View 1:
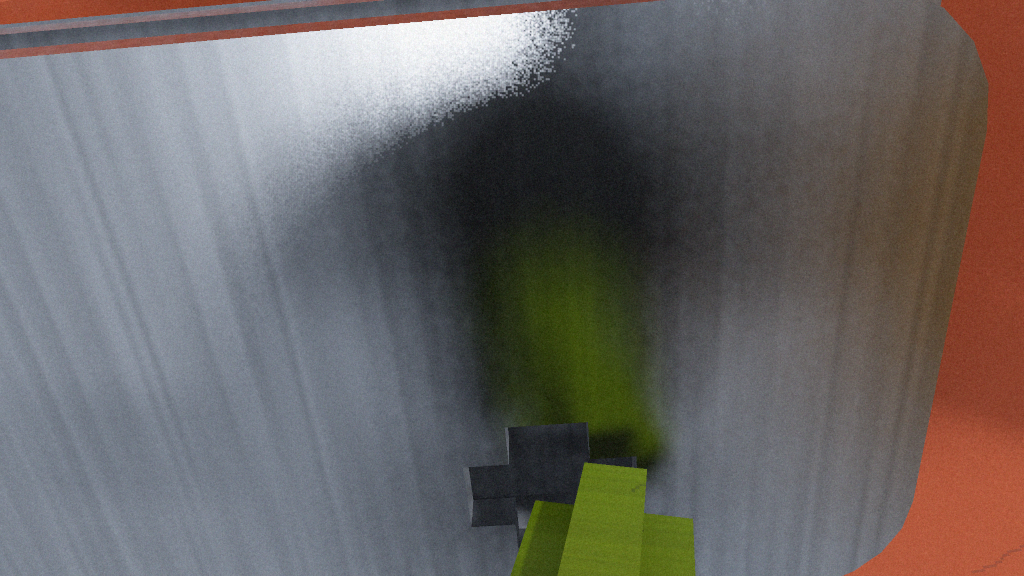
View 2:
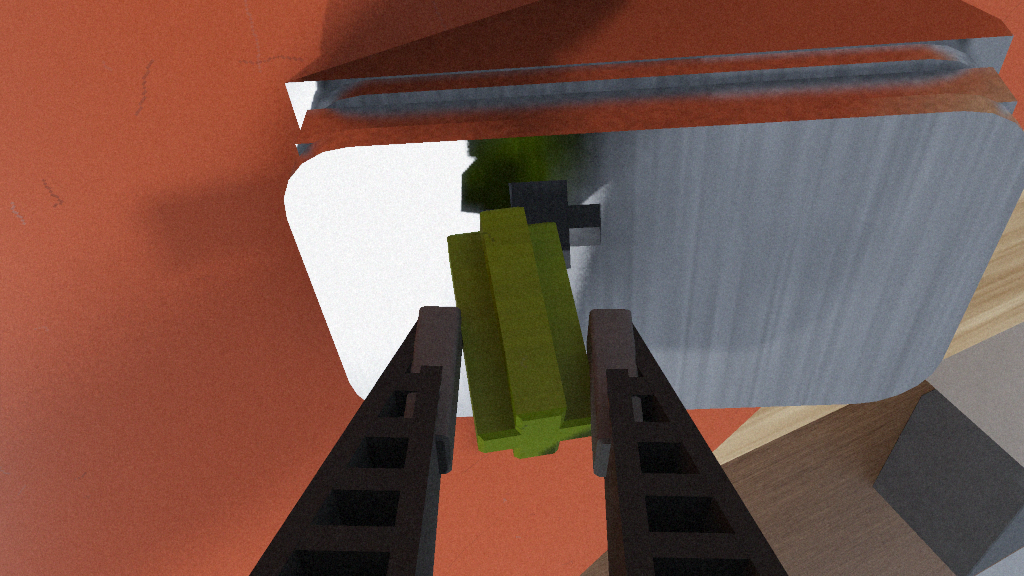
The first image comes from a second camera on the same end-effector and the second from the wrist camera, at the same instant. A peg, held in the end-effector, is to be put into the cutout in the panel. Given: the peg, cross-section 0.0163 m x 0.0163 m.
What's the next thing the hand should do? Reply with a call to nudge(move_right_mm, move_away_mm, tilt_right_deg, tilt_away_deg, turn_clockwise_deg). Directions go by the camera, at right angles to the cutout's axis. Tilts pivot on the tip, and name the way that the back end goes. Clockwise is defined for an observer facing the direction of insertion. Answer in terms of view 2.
nudge(6.2, 1.7, -11, -14, -5)
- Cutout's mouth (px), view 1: (551, 492)
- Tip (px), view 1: (611, 533)
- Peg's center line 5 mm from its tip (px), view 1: (608, 559)
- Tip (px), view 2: (500, 237)
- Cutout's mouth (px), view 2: (541, 227)
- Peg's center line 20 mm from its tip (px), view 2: (523, 355)
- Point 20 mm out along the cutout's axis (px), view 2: (541, 324)
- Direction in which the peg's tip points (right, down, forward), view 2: [-0.17, -0.86, 0.48]
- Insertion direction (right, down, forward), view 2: [0.02, -0.73, 0.69]
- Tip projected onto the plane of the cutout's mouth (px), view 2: (501, 218)
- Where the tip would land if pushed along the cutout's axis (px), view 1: (607, 504)

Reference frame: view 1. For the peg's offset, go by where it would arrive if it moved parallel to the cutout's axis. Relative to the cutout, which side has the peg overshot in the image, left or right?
Right

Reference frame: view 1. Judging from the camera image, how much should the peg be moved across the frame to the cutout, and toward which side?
6 mm toward the left

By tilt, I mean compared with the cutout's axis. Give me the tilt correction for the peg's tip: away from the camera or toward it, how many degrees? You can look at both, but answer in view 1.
Toward the camera, 15°

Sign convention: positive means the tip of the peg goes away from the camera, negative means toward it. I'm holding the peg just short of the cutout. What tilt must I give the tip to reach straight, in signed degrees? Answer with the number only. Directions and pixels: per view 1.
-15
